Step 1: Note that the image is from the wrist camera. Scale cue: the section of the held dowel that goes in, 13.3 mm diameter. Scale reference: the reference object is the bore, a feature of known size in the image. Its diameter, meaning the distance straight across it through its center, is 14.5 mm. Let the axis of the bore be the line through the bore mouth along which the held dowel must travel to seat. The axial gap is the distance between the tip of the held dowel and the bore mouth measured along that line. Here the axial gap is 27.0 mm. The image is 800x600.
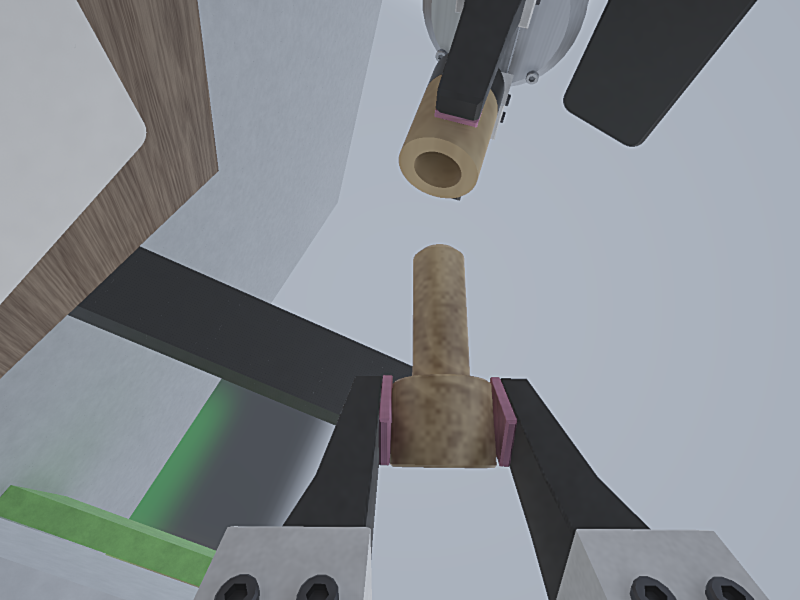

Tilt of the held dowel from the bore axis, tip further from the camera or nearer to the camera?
further
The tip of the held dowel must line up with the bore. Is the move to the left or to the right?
left
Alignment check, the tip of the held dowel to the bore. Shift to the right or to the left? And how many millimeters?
8 mm left
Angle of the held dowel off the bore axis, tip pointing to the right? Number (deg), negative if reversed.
-16.4
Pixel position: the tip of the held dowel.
(438, 253)
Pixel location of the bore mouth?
(437, 170)
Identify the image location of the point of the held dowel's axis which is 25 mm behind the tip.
(440, 344)
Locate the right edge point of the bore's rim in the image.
(460, 178)
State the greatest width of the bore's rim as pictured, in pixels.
49
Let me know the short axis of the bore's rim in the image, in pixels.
34
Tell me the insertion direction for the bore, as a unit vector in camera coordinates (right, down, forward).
[0.30, -0.89, 0.34]
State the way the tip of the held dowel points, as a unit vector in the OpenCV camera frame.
[0.01, -0.92, 0.38]
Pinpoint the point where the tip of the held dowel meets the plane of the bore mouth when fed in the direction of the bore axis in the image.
(463, 175)
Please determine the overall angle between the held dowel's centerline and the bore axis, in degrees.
16.8
